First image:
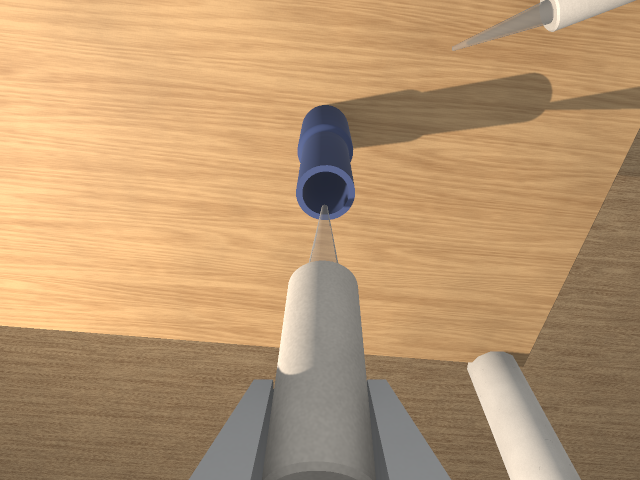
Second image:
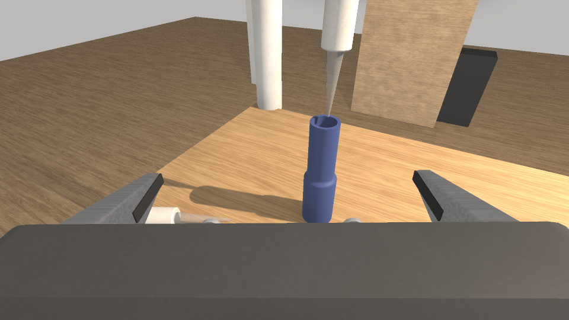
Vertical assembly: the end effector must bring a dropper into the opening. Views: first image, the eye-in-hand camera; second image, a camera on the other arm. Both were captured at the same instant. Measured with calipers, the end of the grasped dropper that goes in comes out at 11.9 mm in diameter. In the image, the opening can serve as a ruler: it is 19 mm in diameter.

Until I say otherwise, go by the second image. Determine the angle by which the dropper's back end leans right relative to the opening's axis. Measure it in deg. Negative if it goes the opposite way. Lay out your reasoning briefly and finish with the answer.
Tip at (327,116)
50 mm back along its center line: (335,50)
If it were straight, that would be at (333,50)
The difference has a component of 1.7 px right
At about 1.47 px/mm, that's 1.7 / 1.47 = 1.2 mm
Its back end leans asin(1.2 / 50) = 1° that way, so its tip points left
Answer: 1

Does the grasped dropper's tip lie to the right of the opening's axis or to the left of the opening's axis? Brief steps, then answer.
Tip at (327,116), opening at (325,121)
Gap along the axis ≈ 2.1 mm
Pushed straight in, it lands at (327,118)
Its miss has a component of 1.9 px right
Scale that way ≈ 1.28 px/mm
Offset = 1.9 / 1.28 = 1.5 mm
Answer: Right

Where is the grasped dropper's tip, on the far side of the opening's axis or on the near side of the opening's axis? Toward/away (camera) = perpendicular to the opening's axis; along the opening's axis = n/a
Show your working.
The second image: tip at (327,116), opening at (325,121)
The first image: tip at (324,207), opening at (325,193)
Let g be the gap along the axis, d the offset away from the second image's camera, and s the offset to the right in the second image
s ≈ 1.5 mm
In the second image it looks 4.1 mm out along the axis: 0.88 g + 0.47 d = 4.1
In the first image it looks 5.5 mm out along the axis: 0.39 g + 0.9 d + 0.2 s = 5.5
Solving: g = 2.0 mm, d = 4.9 mm
Answer: Far side

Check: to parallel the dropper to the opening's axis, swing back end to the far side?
No

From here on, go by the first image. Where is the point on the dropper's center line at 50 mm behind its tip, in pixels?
(323,285)

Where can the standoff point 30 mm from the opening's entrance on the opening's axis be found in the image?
(325,228)

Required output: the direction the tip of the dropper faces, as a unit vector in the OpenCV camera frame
[0.02, -0.54, 0.84]

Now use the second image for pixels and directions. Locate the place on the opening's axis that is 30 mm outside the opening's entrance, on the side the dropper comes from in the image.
(328,84)

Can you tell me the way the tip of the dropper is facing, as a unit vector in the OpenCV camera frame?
[-0.03, 0.84, 0.55]

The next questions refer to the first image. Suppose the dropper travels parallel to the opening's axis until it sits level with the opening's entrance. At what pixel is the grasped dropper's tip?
(324,205)

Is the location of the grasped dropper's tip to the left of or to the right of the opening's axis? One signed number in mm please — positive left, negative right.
0.4
